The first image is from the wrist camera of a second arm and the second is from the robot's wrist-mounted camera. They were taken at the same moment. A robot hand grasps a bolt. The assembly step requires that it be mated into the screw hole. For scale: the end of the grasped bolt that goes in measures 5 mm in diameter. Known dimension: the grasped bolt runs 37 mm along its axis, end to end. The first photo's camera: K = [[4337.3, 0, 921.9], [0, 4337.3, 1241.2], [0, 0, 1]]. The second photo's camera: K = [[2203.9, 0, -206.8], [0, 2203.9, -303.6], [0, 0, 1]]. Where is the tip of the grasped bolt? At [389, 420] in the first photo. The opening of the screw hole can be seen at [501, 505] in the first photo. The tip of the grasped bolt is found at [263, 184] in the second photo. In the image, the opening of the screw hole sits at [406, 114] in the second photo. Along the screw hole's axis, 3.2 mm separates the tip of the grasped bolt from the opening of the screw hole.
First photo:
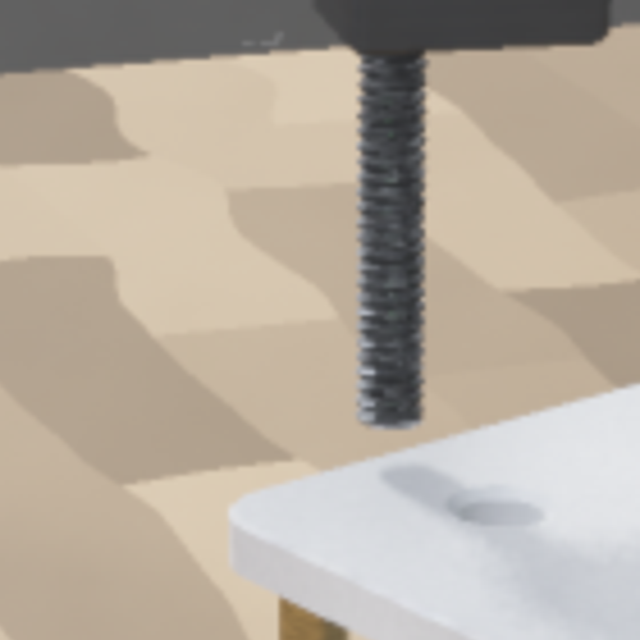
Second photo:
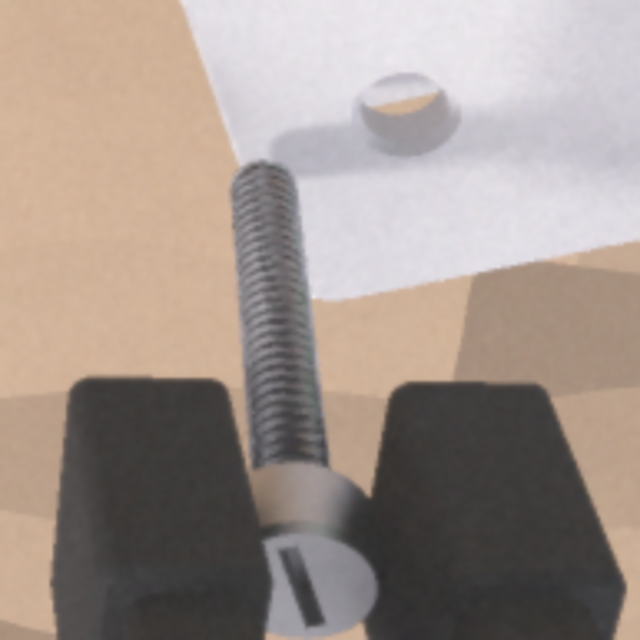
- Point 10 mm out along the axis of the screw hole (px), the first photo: [502, 369]
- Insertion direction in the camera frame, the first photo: [-0.06, 0.86, 0.51]
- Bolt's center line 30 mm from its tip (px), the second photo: [293, 496]
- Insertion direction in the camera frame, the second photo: [0.10, -0.46, 0.88]
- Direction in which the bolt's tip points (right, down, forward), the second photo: [0.13, -0.44, 0.89]
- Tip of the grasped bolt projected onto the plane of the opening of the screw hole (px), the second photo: [259, 156]
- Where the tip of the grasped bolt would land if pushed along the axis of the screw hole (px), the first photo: [389, 462]
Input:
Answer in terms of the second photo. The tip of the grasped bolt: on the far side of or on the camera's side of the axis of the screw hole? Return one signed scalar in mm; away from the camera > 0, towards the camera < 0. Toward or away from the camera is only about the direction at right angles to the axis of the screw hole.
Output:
2.0
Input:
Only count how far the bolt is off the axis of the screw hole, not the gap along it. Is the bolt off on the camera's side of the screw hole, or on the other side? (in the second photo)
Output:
the other side
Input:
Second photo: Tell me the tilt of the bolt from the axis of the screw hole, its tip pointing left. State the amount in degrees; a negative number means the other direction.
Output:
-1
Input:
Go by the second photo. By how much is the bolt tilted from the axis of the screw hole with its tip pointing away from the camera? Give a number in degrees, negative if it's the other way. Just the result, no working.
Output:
2
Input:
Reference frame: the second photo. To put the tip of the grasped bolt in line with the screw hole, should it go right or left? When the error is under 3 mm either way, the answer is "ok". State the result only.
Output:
Right
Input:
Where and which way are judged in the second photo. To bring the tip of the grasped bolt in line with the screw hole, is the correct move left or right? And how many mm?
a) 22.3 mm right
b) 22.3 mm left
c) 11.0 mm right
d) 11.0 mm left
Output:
c
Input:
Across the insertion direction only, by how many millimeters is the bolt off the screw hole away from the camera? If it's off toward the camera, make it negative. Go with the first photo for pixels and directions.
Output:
+7.9 mm
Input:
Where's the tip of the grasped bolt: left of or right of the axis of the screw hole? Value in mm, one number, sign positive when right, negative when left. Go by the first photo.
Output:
-7.9
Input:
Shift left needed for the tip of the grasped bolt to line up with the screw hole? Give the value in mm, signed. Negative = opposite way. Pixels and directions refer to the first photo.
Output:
-7.9
